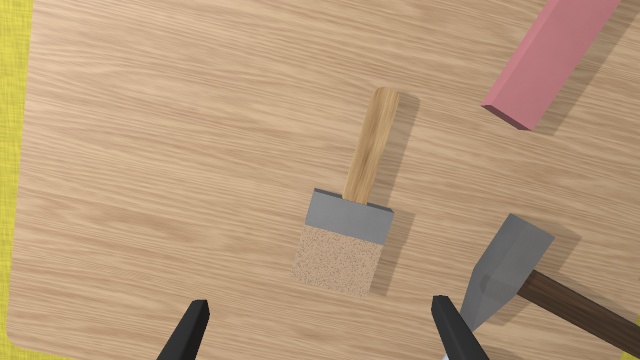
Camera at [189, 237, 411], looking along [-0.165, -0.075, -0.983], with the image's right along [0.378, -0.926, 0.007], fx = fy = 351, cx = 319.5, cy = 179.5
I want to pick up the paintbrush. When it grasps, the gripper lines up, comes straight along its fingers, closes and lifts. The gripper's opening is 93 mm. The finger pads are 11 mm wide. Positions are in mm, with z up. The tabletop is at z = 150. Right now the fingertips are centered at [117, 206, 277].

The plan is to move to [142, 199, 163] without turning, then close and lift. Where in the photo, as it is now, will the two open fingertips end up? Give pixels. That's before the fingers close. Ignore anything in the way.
[277, 196] and [405, 194]

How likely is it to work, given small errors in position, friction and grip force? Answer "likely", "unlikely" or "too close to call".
too close to call
